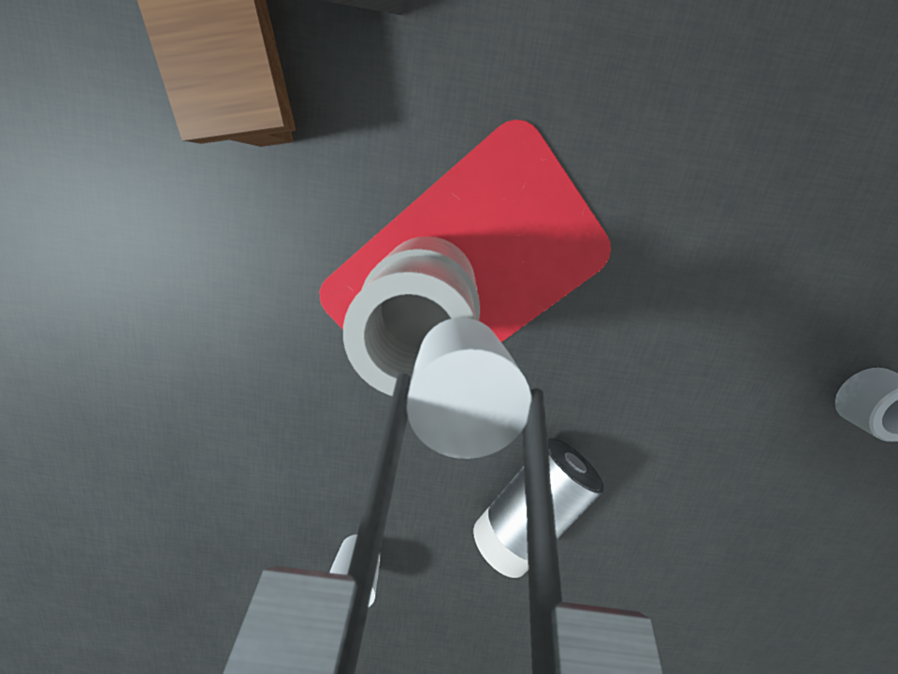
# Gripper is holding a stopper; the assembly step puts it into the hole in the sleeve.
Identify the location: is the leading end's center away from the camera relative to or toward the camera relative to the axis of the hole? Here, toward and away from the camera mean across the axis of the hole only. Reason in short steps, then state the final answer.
Leading end at [460, 356], hole at [410, 339]
Gap along the axis ≈ 0.9 mm
Pushed straight in, it lands at [460, 355]
Its miss has a component of 8.6 px away from the camera
Scale that way ≈ 3.36 px/mm
Offset = 8.6 / 3.36 = 2.6 mm
Answer: Away
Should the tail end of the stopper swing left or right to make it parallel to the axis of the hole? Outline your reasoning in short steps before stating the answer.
Leading end at [460, 356]
20 mm back along its center line: [466, 391]
If it were straight, that would be at [461, 390]
The difference has a component of 5.5 px right
At about 4.35 px/mm, that's 5.5 / 4.35 = 1.3 mm
Its tail end leans asin(1.3 / 20) = 4° that way, so its leading end points left
Answer: Left
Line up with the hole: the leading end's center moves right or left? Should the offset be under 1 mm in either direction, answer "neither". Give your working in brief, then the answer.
Leading end at [460, 356], hole at [410, 339]
Gap along the axis ≈ 0.9 mm
Pushed straight in, it lands at [460, 355]
Its miss has a component of 52.0 px right
Scale that way ≈ 3.62 px/mm
Offset = 52.0 / 3.62 = 14.4 mm
Answer: Left
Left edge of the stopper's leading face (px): [420, 351]
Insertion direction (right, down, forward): [0.01, -0.35, 0.94]
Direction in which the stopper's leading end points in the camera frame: [-0.05, -0.36, 0.93]
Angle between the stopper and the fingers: 24 degrees
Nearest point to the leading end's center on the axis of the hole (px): [410, 340]
